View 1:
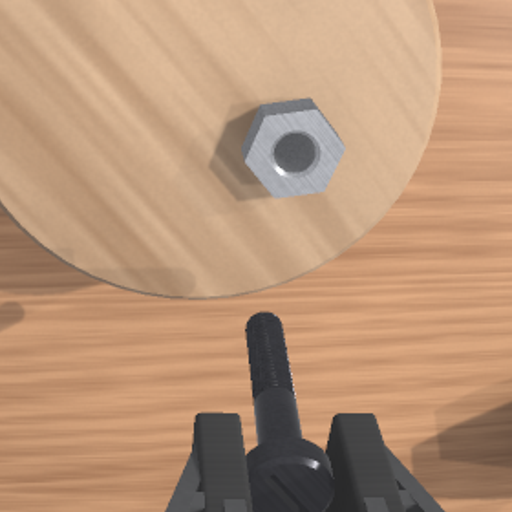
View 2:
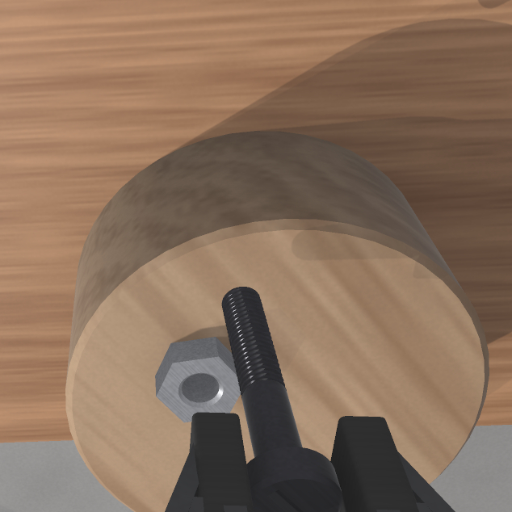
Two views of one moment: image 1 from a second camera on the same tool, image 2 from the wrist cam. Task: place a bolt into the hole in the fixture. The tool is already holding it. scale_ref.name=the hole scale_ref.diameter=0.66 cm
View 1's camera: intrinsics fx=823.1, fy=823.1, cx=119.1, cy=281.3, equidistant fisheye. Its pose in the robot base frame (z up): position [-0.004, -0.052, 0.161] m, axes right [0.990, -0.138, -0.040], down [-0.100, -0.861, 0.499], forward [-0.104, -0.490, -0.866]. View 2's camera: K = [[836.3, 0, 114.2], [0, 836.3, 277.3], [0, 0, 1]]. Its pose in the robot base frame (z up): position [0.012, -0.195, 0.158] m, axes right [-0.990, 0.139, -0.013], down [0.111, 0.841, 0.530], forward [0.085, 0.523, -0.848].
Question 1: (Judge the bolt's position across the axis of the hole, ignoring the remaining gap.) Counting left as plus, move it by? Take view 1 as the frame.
-12.1 mm

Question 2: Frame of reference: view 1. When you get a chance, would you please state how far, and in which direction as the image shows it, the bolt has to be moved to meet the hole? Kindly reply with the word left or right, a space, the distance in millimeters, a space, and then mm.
right 12.1 mm

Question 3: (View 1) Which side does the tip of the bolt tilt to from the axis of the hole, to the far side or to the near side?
far side

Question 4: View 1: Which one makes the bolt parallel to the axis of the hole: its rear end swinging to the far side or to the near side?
far side

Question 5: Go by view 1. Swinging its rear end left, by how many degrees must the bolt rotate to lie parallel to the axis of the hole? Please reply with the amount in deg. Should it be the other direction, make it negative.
-1

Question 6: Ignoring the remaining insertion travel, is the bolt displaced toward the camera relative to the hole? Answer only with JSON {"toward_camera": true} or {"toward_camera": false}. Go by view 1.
{"toward_camera": false}

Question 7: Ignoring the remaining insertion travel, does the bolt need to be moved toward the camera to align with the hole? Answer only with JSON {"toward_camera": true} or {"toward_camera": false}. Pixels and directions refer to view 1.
{"toward_camera": true}
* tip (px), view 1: (263, 327)
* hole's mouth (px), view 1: (295, 154)
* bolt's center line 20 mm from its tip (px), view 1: (274, 401)
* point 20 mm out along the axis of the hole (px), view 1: (318, 210)
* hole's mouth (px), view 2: (200, 390)
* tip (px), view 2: (240, 301)
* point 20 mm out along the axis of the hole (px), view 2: (210, 473)
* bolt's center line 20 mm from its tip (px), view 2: (263, 392)
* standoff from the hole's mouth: 9.6 mm
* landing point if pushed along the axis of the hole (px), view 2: (234, 268)
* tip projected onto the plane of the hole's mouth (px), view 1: (257, 295)

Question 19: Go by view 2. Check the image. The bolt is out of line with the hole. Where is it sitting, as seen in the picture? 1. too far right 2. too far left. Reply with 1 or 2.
1

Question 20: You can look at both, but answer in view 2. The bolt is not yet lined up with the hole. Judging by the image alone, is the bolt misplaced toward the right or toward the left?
Toward the right
